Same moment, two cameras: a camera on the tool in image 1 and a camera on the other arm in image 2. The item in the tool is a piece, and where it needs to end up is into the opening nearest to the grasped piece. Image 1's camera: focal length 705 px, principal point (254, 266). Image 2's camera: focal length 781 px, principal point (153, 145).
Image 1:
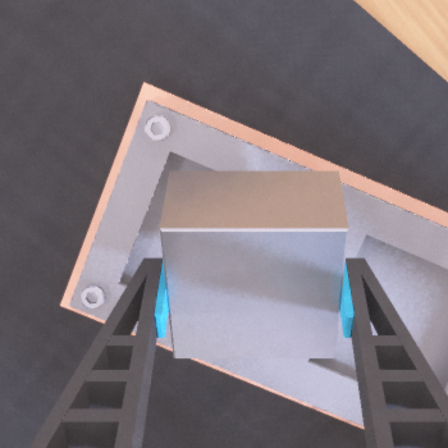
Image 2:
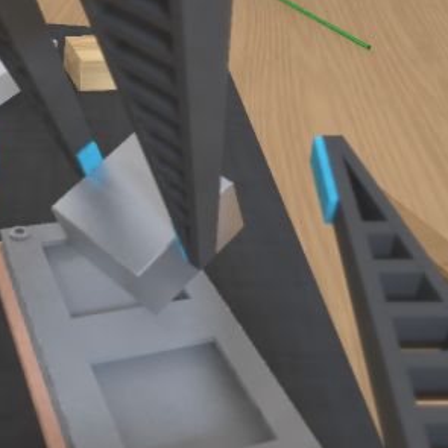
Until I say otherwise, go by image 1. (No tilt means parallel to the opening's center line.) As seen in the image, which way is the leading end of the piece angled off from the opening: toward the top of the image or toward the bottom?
top
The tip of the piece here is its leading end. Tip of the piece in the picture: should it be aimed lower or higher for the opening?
lower
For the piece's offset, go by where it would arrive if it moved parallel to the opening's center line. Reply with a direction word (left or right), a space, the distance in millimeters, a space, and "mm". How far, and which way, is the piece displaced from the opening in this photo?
right 12.0 mm
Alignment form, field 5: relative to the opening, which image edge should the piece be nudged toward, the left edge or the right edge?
Left edge
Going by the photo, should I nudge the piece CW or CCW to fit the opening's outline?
Nudge it 22° CW.
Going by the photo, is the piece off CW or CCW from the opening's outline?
It's off 22° CCW.
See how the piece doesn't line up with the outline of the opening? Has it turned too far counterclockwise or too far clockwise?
counterclockwise
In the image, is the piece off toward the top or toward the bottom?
Top
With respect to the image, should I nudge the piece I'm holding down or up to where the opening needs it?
down
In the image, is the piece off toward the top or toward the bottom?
Top
